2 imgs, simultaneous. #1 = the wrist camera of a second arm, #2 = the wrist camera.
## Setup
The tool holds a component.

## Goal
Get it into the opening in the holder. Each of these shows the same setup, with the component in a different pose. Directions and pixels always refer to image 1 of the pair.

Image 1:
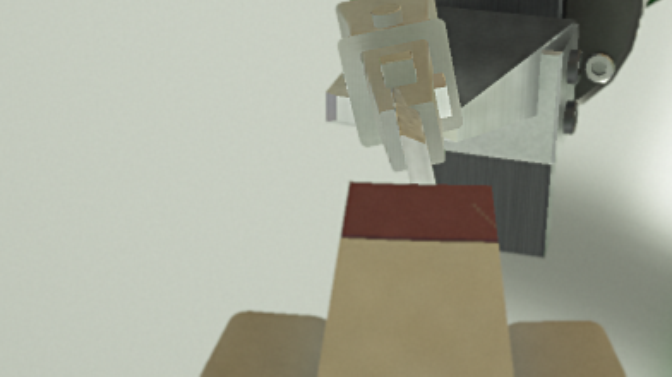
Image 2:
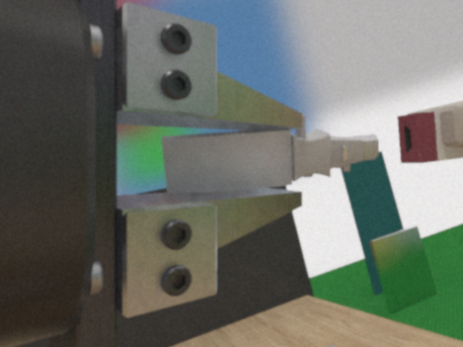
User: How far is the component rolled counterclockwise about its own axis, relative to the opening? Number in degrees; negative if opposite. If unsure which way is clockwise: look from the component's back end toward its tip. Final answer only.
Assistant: -12
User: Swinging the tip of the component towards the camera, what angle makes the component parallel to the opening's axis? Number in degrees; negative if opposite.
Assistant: 0
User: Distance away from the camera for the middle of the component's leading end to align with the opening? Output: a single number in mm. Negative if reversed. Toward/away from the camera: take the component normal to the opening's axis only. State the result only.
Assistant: 1.6
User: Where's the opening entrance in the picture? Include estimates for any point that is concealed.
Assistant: x=418, y=271
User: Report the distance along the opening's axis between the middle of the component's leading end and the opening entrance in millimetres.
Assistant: 11.7 mm

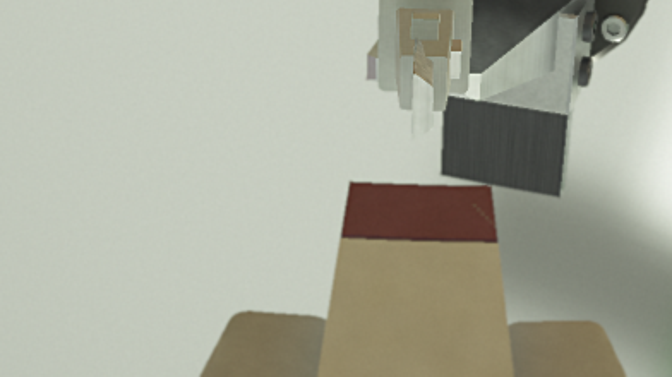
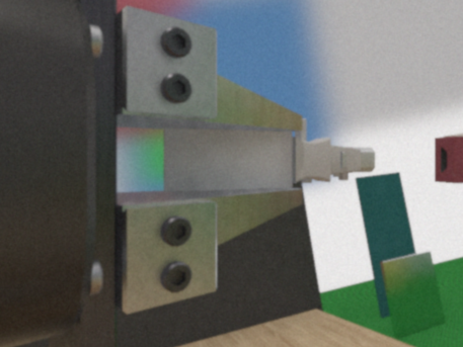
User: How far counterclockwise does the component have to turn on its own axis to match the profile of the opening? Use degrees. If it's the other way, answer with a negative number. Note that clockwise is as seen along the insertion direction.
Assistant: 0
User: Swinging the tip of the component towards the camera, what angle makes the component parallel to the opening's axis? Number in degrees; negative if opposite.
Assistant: 0
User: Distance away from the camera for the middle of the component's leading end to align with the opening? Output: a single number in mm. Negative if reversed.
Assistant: 0.0
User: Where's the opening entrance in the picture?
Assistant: x=418, y=271
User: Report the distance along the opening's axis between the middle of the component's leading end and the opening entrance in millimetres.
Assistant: 26.9 mm

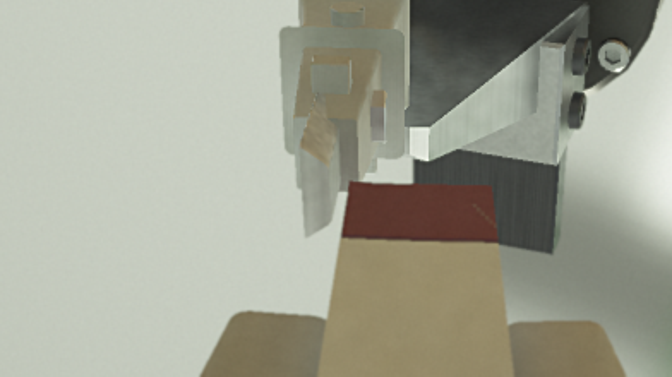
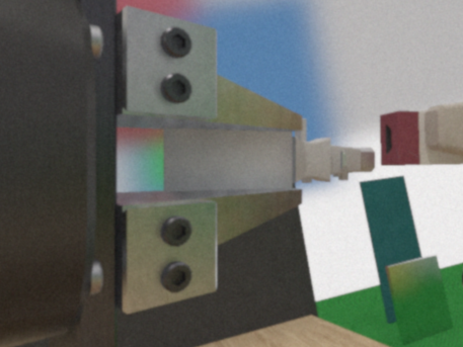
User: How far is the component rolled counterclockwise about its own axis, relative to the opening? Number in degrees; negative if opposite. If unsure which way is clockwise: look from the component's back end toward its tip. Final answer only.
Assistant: -1
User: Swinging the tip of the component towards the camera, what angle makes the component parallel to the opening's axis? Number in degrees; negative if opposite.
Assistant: 0
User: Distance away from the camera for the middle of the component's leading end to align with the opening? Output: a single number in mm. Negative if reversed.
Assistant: 4.9
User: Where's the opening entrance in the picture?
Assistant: x=418, y=271
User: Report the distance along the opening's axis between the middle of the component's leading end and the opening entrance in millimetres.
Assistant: 0.6 mm
